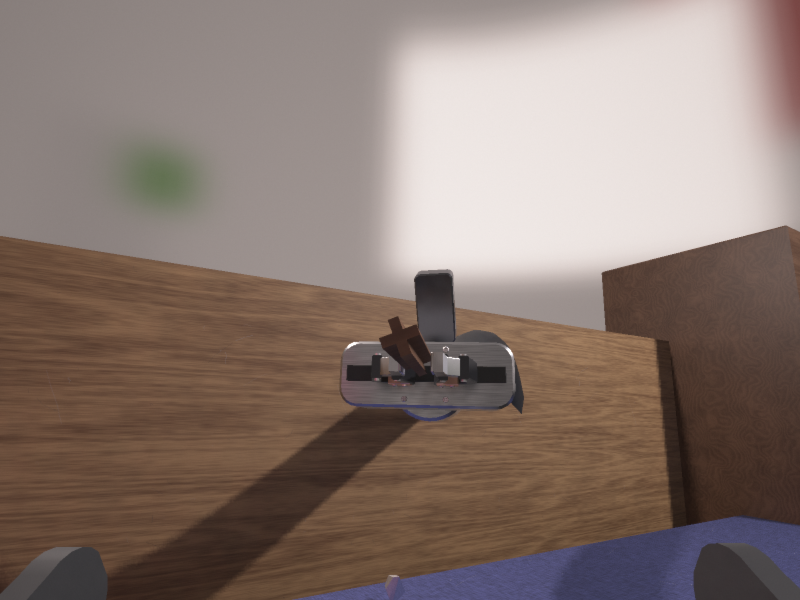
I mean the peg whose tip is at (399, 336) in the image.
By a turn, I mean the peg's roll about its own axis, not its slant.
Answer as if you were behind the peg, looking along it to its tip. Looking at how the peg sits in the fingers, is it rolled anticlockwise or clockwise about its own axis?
clockwise
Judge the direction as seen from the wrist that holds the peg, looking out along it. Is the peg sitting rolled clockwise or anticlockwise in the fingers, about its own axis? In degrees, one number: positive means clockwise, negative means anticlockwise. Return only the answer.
21
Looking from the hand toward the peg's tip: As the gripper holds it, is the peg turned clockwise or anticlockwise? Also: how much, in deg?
21° clockwise
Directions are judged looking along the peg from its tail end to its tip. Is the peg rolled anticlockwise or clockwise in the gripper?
clockwise
